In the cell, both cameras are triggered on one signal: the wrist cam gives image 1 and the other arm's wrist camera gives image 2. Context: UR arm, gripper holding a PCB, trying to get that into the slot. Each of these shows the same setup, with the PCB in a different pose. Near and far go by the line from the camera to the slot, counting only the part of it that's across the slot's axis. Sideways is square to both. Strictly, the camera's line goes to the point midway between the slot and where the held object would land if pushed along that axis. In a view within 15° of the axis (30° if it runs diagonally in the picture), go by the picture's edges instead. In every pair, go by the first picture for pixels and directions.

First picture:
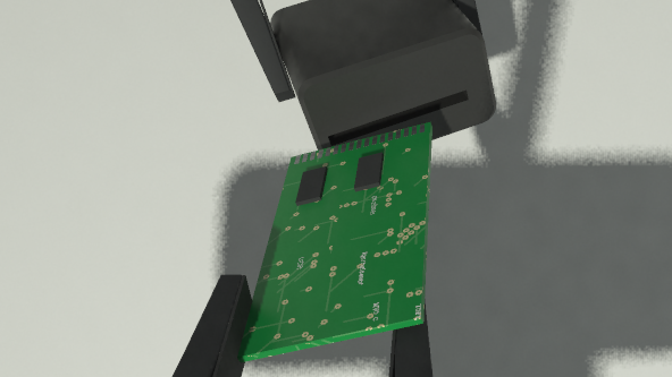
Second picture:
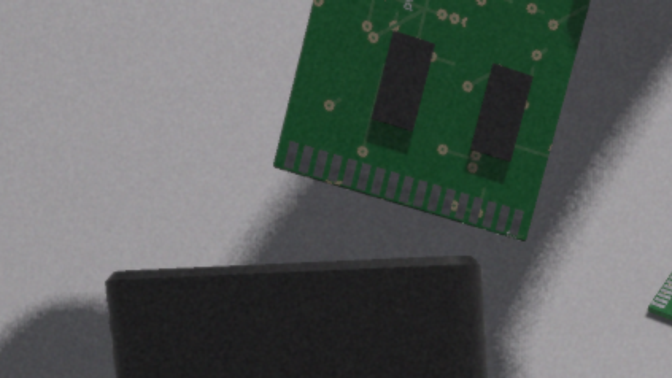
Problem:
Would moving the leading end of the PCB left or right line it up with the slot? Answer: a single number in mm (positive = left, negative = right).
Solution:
-11.3
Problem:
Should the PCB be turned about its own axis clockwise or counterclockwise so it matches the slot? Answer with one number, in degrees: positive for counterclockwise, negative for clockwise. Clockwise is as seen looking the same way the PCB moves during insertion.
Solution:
-5

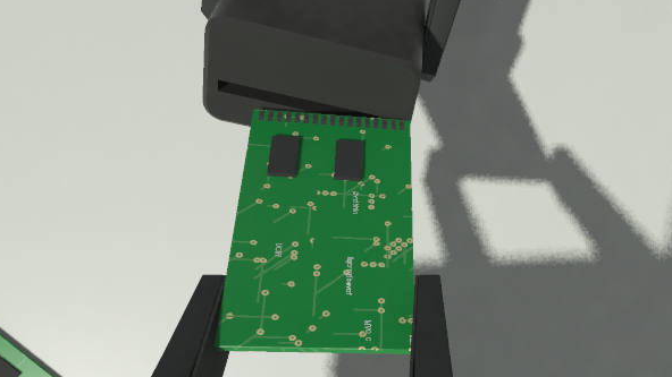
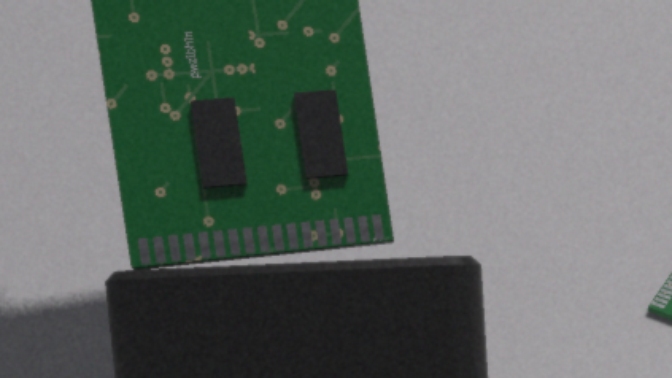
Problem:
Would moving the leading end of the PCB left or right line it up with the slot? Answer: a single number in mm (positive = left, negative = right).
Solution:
7.9
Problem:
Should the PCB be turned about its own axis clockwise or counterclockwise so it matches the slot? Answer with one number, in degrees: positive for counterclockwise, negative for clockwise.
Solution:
-7

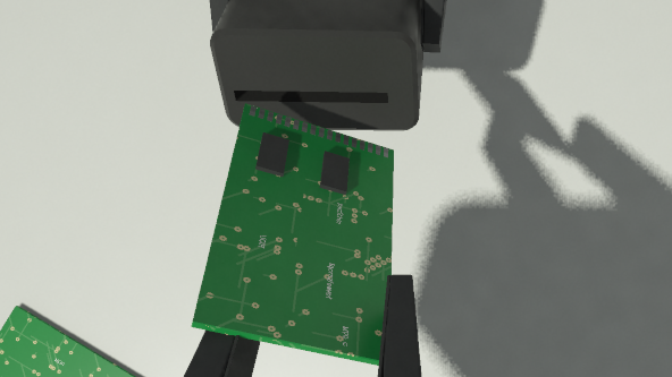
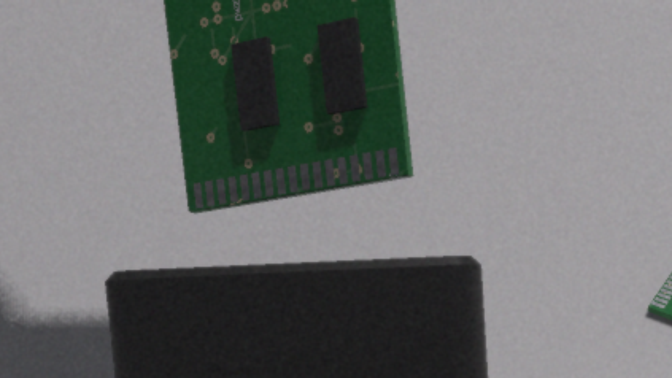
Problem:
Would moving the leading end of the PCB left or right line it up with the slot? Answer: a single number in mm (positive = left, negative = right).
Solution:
4.0
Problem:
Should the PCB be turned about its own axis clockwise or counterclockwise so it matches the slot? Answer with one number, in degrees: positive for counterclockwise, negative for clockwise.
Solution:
23
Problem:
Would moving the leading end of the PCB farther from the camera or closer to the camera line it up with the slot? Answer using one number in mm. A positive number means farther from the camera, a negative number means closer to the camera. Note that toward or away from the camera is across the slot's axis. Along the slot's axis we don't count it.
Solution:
-1.6

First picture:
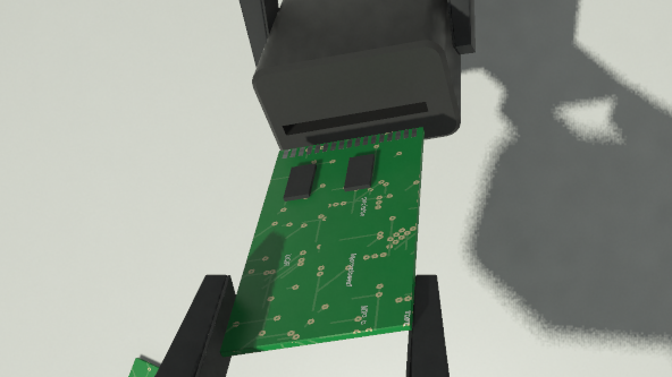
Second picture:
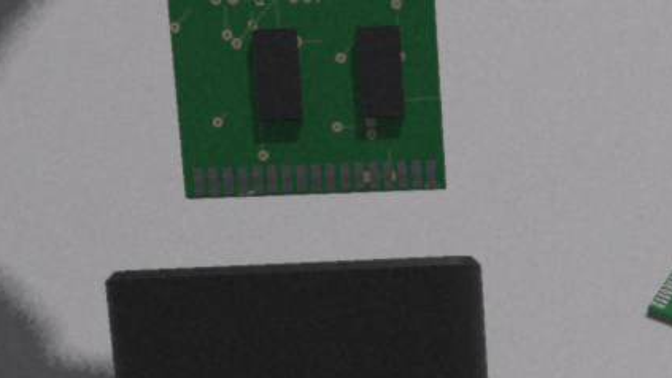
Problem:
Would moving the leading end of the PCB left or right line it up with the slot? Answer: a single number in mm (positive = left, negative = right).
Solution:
0.1
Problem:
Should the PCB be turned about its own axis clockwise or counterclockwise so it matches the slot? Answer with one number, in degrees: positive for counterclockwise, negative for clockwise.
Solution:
0
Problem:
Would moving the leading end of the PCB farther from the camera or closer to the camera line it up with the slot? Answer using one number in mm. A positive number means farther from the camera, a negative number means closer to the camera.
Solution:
-0.1

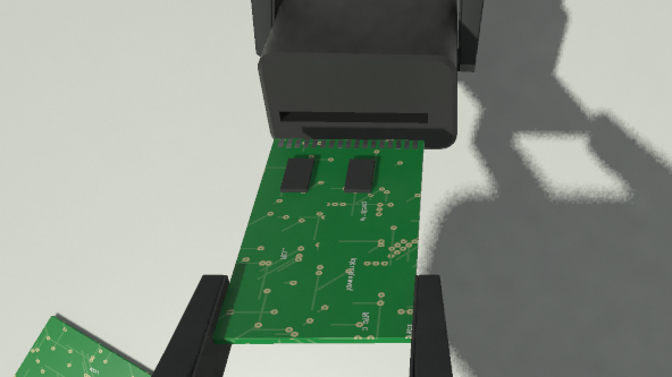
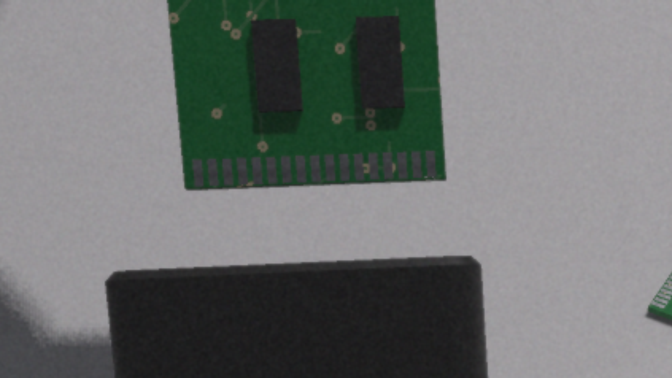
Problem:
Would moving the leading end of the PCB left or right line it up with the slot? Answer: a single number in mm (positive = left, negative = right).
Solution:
0.0
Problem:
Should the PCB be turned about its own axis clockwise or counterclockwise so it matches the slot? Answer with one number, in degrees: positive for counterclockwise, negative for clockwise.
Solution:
0
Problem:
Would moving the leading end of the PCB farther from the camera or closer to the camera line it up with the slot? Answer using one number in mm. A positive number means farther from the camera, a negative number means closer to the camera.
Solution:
0.0

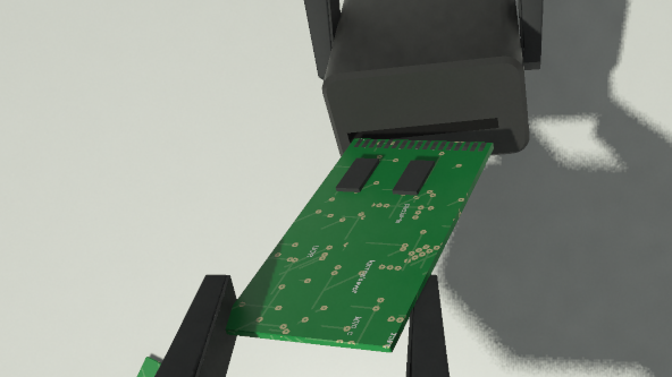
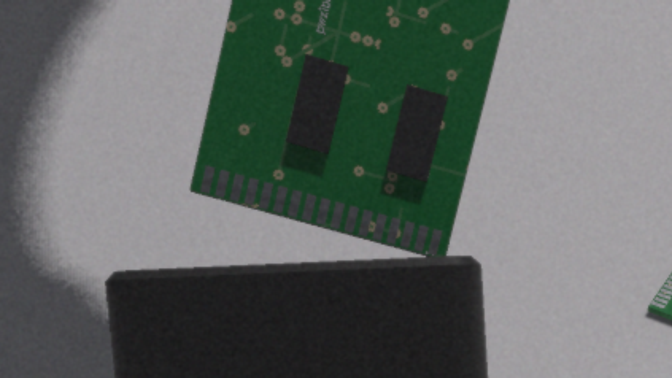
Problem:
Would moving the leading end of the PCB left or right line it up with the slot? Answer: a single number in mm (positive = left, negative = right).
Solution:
0.1
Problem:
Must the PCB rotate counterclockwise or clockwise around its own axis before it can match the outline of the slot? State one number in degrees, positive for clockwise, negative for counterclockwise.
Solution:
3
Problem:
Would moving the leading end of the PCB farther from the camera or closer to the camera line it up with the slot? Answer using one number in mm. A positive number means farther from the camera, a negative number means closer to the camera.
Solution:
0.0
